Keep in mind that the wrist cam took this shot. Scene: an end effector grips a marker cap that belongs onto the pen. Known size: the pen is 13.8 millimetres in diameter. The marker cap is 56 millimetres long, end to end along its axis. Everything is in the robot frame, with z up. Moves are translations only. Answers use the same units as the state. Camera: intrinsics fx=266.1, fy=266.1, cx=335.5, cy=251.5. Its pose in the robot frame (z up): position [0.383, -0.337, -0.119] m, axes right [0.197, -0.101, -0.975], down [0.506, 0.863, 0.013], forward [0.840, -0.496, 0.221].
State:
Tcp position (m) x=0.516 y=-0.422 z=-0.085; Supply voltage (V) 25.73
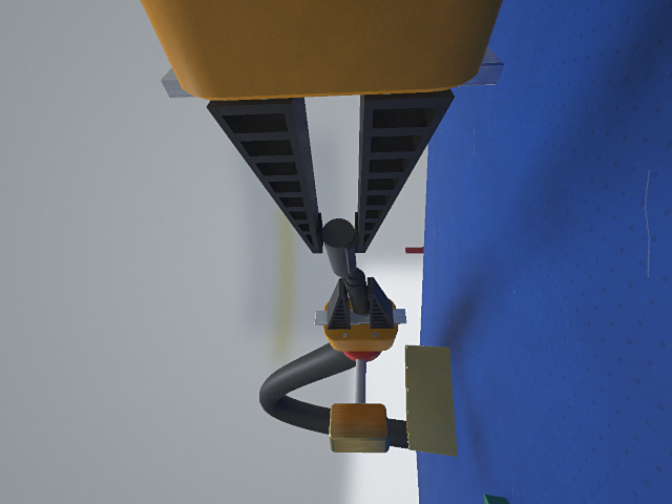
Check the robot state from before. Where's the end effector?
x=0.516 y=-0.422 z=-0.085
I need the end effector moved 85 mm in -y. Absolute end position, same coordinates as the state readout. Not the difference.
x=0.516 y=-0.507 z=-0.085
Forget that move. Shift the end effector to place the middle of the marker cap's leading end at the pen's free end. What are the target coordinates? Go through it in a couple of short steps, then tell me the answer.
Now at x=0.516 y=-0.422 z=-0.085
Move by x=0.005 y=0.001 z=-0.006
x: 0.516 + 0.005 = 0.521
y: -0.422 + 0.001 = -0.421
z: -0.085 - 0.006 = -0.091
Answer: x=0.521 y=-0.421 z=-0.091
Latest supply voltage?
25.73 V
